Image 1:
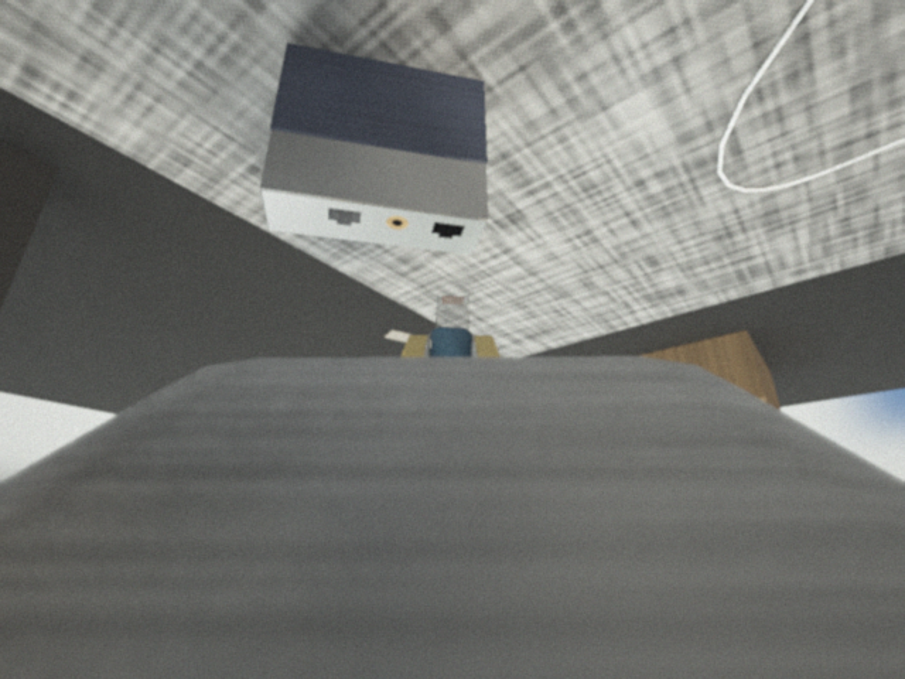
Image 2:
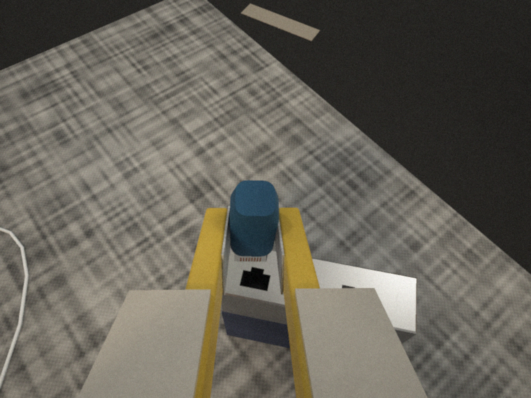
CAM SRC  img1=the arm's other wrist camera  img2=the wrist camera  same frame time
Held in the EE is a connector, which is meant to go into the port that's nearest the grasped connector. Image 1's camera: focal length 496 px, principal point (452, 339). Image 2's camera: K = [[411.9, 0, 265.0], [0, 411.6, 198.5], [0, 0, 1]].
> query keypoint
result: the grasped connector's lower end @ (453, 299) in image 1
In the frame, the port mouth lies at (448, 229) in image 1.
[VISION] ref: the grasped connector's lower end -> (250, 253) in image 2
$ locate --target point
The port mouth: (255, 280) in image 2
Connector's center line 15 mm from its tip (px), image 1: (451, 335)
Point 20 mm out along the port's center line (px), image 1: (448, 272)
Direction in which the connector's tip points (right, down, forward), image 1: [0.04, -0.90, 0.44]
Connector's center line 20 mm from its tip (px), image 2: (252, 230)
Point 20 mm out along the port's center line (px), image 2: (255, 263)
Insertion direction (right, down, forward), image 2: [-0.02, 0.51, 0.86]
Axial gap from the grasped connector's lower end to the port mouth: 32 mm
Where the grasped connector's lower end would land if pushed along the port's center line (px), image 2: (250, 282)
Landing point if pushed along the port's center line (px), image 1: (452, 227)
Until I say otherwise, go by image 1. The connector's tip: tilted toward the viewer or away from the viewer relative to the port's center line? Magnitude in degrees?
2° away
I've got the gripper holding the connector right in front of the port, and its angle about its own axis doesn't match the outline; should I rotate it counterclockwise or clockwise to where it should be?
Rotate it 12° clockwise.
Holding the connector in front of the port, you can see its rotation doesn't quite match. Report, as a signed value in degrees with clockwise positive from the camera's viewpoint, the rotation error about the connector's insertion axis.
-12 degrees
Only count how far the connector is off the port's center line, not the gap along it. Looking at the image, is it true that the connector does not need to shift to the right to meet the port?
Yes
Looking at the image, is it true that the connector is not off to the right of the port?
No
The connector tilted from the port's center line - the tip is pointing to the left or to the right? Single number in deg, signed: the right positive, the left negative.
2
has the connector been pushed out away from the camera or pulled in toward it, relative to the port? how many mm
pulled in toward the camera, 1 mm
